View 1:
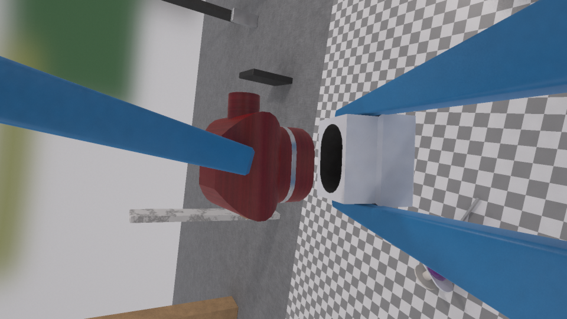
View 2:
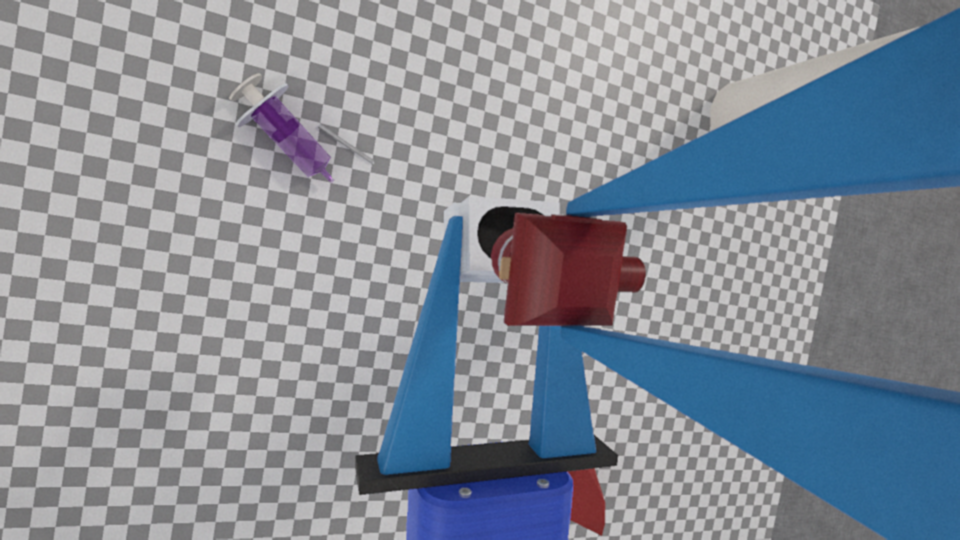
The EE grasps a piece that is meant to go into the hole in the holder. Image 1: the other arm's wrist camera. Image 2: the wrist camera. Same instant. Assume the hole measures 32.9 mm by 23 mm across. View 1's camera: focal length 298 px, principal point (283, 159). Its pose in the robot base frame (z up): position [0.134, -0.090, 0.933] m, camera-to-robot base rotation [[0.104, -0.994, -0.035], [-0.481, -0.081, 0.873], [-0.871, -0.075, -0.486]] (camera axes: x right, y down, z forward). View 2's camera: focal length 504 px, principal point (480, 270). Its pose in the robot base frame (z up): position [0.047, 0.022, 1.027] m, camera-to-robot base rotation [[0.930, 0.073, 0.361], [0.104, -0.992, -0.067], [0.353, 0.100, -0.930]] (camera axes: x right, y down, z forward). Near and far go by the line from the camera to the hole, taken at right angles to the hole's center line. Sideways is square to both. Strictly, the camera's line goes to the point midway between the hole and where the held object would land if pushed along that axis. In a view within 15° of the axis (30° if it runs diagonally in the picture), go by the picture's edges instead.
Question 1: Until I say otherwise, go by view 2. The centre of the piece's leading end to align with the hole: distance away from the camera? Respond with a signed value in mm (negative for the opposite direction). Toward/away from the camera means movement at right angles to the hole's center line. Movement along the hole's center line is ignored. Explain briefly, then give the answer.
View 2: leading end at (530, 256), hole at (516, 235)
View 1: leading end at (298, 164), hole at (330, 158)
Let g be the gap along the axis, d the offset away from view 2's camera, and s the offset downward in view 2
s ≈ 9.4 mm
In view 2 it looks 1.4 mm out along the axis: 0.41 g + 0.91 d - 0.05 s = 1.4
In view 1 it looks 12.9 mm out along the axis: 0.9 g + 0.16 d - 0.41 s = 12.9
Solving: g = 19.8 mm, d = -6.9 mm
Final answer: 6.9

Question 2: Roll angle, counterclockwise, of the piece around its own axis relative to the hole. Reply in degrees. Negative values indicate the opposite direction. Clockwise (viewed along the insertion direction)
-1

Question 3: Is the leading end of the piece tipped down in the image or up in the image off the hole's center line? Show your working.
Leading end at (530, 256)
30 mm back along its center line: (569, 274)
If it were straight, that would be at (570, 243)
The difference has a component of 28.0 px down in the image
At about 3.33 px/mm, that's 28.0 / 3.33 = 8.4 mm
Its tail end leans asin(8.4 / 30) = 16° that way, so its leading end points up in the image
Final answer: Up

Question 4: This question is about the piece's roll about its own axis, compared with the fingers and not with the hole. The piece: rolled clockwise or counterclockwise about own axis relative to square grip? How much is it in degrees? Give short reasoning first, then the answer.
Across its leading end, its midline runs from (527, 283) to (533, 229)
Square in the fingers, that would run from (527, 283) to (533, 229)
So it's rolled about 0°
Final answer: 0 degrees

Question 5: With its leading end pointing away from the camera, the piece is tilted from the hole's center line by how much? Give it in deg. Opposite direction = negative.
7
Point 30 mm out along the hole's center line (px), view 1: (269, 156)
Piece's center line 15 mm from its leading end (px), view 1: (268, 164)
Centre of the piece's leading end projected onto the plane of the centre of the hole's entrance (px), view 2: (509, 263)
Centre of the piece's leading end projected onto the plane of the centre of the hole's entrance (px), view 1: (341, 165)

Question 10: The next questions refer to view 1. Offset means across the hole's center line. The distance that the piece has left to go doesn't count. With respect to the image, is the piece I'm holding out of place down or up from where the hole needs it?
down

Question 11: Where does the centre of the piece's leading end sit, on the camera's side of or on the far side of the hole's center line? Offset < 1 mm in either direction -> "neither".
Camera's side

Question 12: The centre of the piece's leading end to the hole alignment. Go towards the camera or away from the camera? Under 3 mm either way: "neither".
Away
